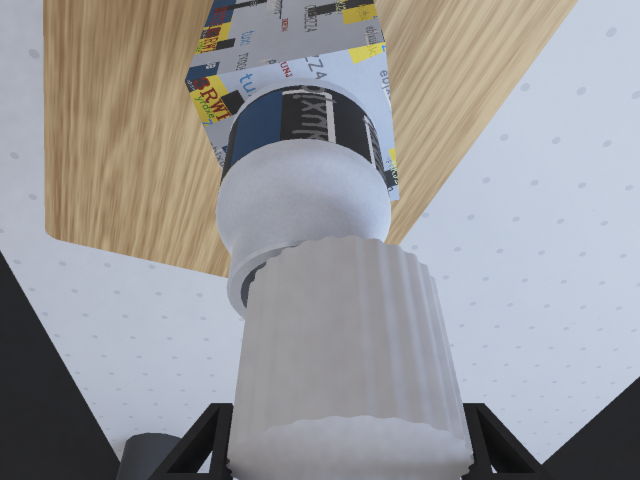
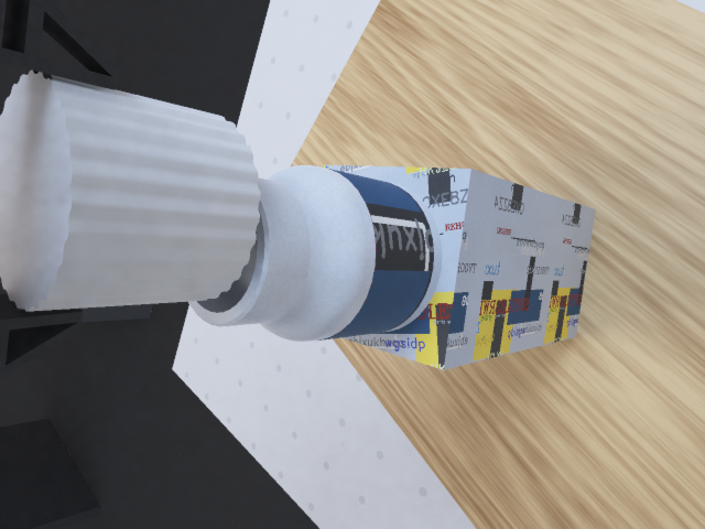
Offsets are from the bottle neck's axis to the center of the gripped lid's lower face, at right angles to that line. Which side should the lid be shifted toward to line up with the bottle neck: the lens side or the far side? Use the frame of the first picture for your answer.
the far side

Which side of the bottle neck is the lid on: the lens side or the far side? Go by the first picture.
the lens side

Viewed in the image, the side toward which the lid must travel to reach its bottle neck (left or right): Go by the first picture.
Left

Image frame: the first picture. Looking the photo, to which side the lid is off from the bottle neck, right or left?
Right

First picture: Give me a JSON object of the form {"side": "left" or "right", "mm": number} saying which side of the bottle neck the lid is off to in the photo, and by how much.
{"side": "right", "mm": 8}
